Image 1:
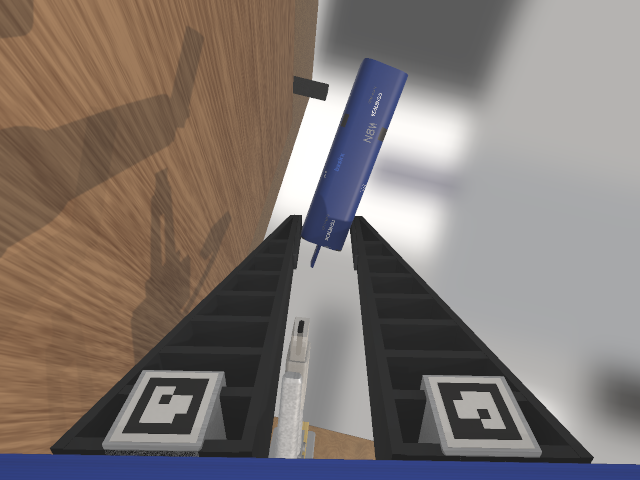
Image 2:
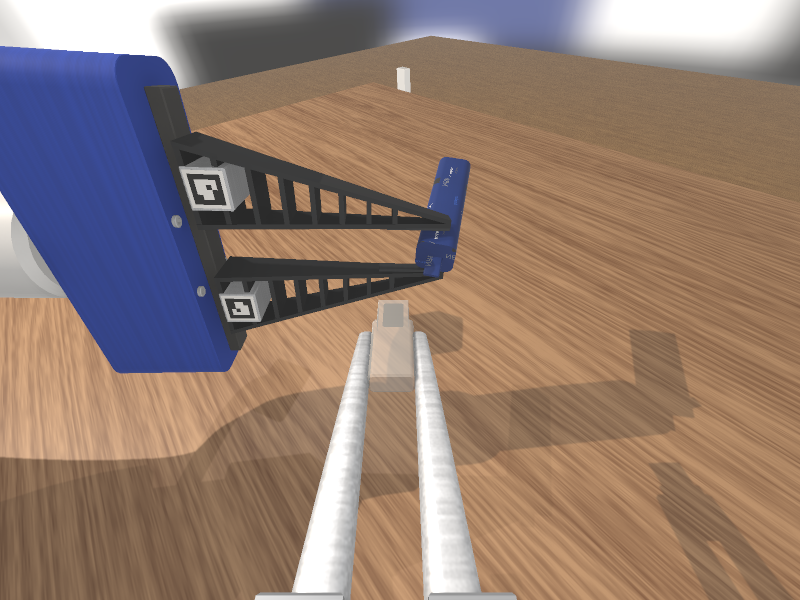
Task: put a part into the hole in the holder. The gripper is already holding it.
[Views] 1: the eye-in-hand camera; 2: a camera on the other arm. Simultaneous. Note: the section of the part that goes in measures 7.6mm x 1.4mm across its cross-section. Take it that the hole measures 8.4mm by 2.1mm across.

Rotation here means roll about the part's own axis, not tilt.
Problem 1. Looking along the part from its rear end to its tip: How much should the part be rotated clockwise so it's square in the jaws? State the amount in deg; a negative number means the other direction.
3
